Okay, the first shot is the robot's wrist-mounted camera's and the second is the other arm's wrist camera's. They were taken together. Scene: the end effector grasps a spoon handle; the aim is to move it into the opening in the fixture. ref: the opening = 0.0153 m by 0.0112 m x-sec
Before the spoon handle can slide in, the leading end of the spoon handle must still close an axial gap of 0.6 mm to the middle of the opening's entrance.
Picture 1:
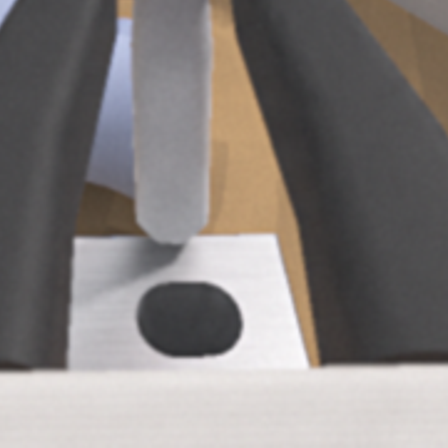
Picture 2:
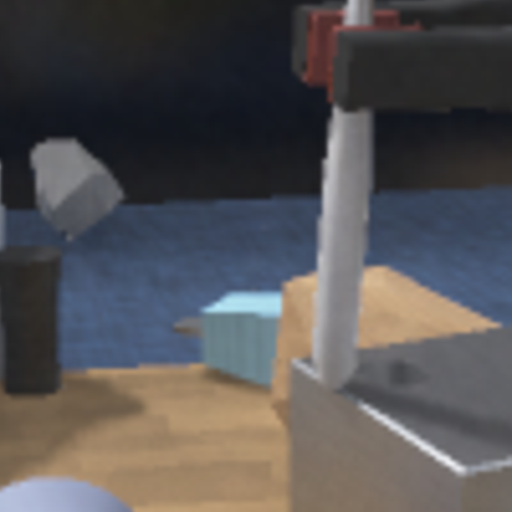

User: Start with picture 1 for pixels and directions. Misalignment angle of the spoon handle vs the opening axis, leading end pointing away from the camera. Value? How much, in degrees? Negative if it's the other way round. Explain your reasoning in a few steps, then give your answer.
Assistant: If it were straight, the spoon handle would be seen about 37° from end-on
It's seen about 35° from end-on
Its upper end leans 37 - 35 = 2° towards the camera, so its leading end points away from the camera
Answer: 2

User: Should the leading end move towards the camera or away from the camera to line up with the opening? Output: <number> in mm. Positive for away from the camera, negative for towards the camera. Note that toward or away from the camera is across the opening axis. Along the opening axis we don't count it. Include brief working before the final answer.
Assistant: Picture 1: leading end at (172, 231), opening at (189, 318)
Picture 2: leading end at (331, 381), opening at (392, 372)
Let g be the gap along the axis, d the offset away from picture 1's camera, and s the offset to the right in picture 1
s ≈ -5.3 mm
In picture 1 it looks 10.5 mm out along the axis: 0.54 g + 0.84 d + 0.03 s = 10.5
In picture 2 it looks -1.8 mm out along the axis: 0.94 g - 0.06 d + 0.32 s = -1.8
Solving: g = 0.7 mm, d = 12.3 mm
Answer: -12.3

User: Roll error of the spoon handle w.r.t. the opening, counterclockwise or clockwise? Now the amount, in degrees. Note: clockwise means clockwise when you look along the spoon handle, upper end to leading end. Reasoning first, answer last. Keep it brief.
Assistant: Across its leading end, its midline runs from (151, 230) to (193, 232)
Matched to the opening, that would run from (151, 233) to (193, 229)
So it's rolled about 9° clockwise
Answer: Clockwise, 9°

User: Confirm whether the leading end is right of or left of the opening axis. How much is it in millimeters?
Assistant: Left, 5.3 mm

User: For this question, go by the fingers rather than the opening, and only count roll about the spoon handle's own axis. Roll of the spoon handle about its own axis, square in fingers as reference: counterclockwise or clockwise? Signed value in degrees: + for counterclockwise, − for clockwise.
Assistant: -3

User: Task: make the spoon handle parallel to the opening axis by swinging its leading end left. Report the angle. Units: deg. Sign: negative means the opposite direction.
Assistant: 8

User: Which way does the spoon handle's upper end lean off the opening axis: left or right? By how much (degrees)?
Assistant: Left, 8°
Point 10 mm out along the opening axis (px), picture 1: (200, 275)
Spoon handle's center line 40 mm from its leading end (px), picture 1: (171, 37)
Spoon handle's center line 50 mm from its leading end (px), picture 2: (351, 118)
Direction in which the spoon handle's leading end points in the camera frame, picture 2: [-0.06, 0.91, 0.40]
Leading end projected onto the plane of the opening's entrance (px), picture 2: (331, 384)
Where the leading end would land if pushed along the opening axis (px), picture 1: (171, 234)
